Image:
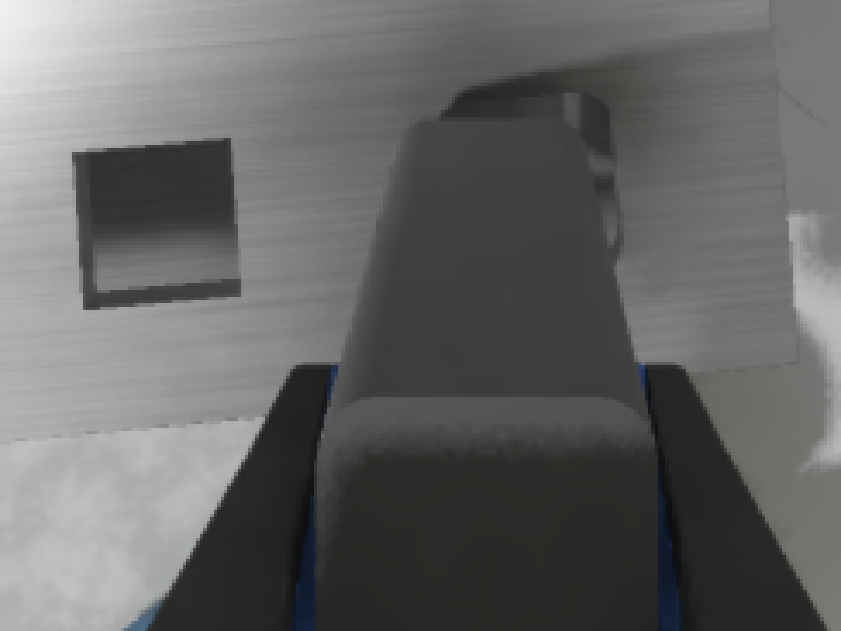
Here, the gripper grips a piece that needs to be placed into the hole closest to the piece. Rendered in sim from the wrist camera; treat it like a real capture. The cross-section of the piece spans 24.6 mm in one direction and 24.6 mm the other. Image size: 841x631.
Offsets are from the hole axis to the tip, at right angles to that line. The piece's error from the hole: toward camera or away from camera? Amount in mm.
Toward camera, 1 mm.
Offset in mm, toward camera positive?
1 mm
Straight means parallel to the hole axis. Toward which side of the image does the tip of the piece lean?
Right
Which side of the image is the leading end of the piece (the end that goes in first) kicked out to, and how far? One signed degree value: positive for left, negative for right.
-2°
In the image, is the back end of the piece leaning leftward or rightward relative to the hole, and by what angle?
Leftward, 2°
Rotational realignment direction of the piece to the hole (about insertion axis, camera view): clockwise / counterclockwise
counterclockwise
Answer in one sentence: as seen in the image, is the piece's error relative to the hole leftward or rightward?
Its error is leftward.
